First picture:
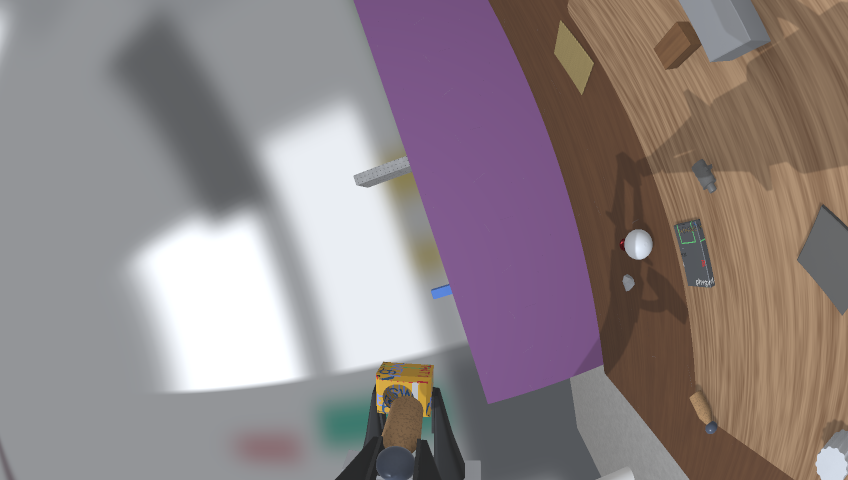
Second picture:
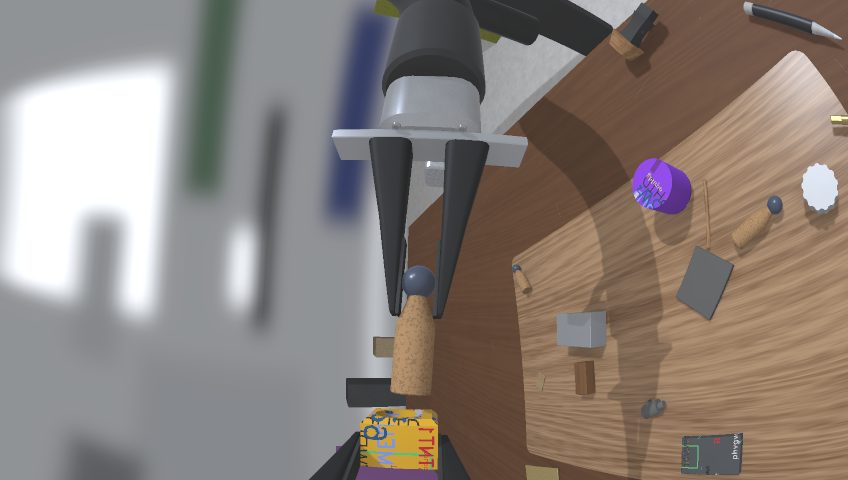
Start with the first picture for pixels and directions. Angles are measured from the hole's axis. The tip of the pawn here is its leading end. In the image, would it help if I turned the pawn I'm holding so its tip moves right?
Yes

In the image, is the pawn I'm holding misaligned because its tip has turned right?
No

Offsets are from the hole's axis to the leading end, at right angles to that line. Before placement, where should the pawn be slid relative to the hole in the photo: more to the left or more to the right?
It should be slid more to the left.

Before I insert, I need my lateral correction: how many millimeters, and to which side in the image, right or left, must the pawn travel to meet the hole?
6.3 mm, left

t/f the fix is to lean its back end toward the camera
false

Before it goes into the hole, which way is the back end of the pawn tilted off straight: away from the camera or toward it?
The back end is tilted 3° toward the camera.

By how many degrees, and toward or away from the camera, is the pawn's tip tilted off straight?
3 degrees, away from the camera.
